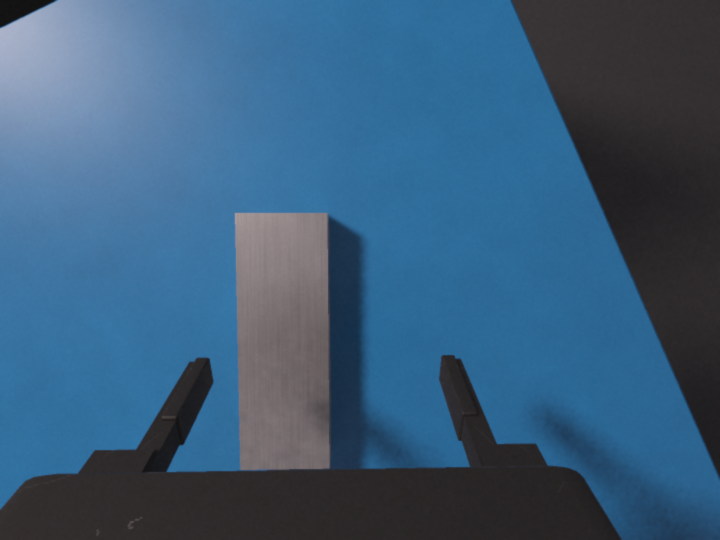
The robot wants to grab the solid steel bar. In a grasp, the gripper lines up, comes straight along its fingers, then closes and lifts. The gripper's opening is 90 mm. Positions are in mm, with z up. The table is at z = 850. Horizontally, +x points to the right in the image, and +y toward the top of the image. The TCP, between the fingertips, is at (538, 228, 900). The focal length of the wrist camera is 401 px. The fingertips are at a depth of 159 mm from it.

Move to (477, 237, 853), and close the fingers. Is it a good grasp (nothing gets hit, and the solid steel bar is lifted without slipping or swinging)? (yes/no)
no

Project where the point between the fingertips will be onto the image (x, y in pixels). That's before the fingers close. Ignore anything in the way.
(212, 324)

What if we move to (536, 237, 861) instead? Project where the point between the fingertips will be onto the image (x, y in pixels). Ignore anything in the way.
(326, 326)

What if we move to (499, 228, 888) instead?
(236, 360)

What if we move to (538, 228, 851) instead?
(332, 340)
